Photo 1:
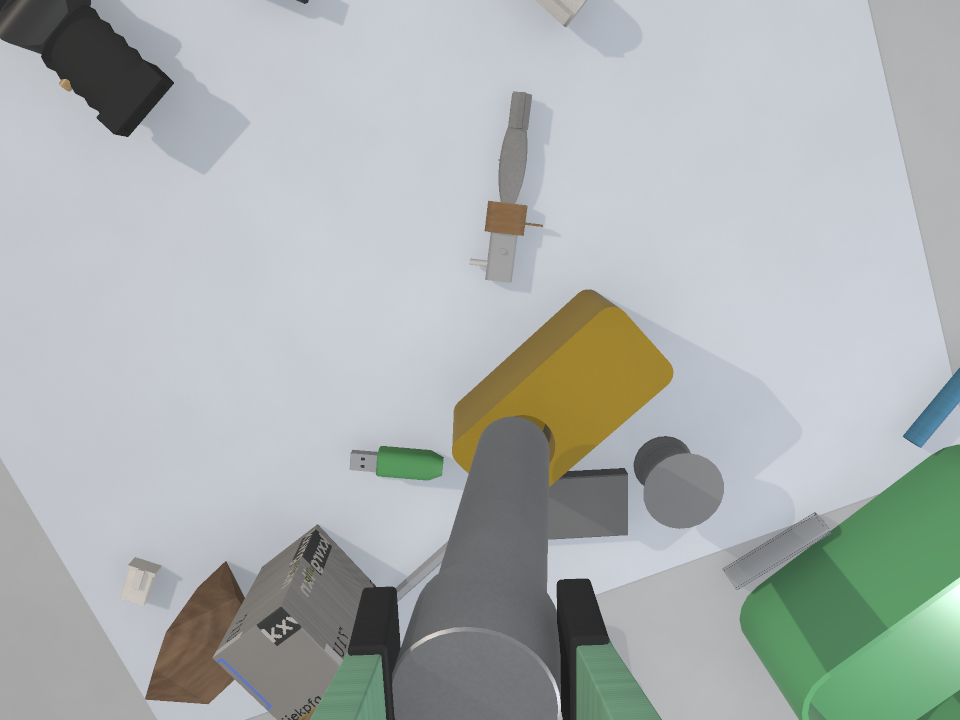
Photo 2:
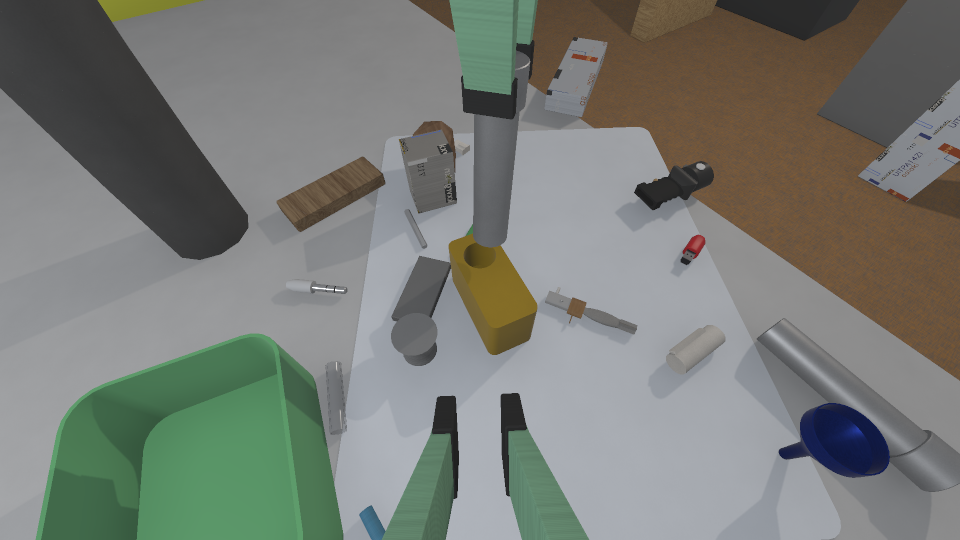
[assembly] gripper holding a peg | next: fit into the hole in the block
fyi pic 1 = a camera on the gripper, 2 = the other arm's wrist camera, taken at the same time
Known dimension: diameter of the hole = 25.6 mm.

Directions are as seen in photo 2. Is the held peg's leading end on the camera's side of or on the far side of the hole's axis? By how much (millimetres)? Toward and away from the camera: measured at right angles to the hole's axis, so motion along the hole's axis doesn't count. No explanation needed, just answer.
Far side, 2.6 mm
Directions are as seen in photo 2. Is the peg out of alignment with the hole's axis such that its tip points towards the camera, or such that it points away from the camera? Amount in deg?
Towards, 7°
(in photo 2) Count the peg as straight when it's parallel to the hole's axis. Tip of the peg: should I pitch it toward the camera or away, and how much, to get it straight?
Away, 7°
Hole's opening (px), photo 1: (521, 446)
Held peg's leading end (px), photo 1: (513, 450)
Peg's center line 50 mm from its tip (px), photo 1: (502, 517)
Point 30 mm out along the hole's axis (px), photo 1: (529, 478)
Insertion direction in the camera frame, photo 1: [-0.02, -0.23, 0.97]
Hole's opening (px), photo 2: (479, 255)
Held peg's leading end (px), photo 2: (490, 235)
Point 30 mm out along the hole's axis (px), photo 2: (479, 229)
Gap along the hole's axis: 20.7 mm
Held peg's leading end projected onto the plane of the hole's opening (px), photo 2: (489, 252)
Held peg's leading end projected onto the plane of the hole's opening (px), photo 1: (509, 430)
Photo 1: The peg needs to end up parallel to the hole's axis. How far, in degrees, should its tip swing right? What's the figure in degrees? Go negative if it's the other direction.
-7
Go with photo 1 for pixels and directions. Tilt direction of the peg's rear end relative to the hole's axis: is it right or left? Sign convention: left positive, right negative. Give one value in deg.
7
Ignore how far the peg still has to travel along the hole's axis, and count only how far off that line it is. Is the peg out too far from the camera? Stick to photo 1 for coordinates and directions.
No
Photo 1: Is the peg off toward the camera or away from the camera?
toward the camera
